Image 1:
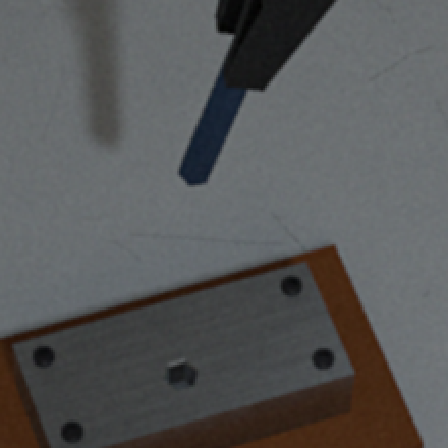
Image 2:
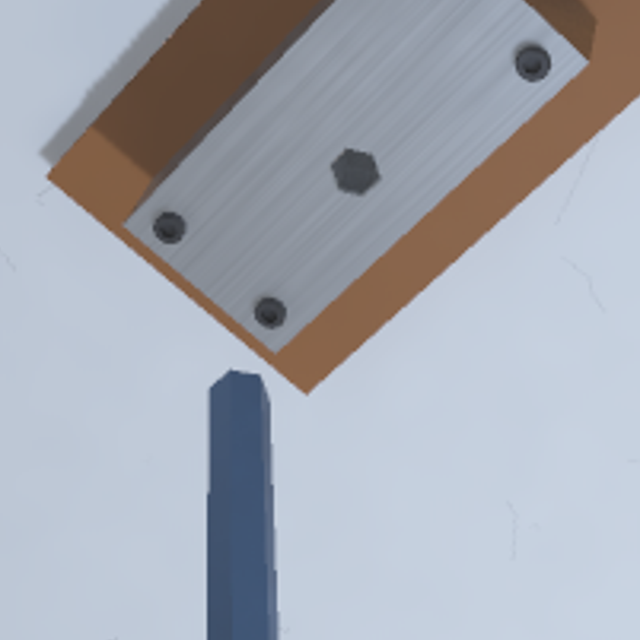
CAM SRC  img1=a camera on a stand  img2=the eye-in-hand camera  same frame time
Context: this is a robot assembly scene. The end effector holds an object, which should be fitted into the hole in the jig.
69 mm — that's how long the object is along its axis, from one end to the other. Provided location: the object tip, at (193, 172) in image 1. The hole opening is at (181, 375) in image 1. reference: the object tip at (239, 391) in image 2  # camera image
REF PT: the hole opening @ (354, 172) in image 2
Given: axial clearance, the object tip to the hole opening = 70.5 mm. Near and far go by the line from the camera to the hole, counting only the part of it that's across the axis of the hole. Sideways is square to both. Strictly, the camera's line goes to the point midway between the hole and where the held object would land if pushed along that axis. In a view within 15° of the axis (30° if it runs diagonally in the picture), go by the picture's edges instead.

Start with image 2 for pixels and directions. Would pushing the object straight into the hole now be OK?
Not yet. Swing the object's back end 14° to the left, pivoting on its tip. Turn it 4° anticlockwise, as seen from its back end. Move the object 2.4 mm to the right and 4.5 mm away from the viewer. Then guide it straight in.
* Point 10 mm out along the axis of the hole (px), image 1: (181, 351)
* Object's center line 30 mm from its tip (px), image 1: (221, 107)
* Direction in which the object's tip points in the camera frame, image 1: [-0.23, 0.32, 0.92]
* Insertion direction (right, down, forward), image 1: [-0.06, 0.49, 0.87]
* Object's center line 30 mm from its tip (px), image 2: (241, 569)
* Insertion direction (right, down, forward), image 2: [0.18, -0.51, 0.84]
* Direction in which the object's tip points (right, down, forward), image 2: [-0.06, -0.58, 0.81]
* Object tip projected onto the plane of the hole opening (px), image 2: (350, 140)
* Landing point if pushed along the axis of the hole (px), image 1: (190, 356)
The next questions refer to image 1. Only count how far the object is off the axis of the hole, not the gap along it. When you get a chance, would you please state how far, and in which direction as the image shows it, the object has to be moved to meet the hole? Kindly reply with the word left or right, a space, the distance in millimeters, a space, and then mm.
left 1.9 mm
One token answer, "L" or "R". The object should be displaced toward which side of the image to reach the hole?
L
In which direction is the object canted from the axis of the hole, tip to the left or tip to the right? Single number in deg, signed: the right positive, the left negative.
-10
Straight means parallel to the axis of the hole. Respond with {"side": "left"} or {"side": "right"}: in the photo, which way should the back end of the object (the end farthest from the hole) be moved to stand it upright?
{"side": "left"}
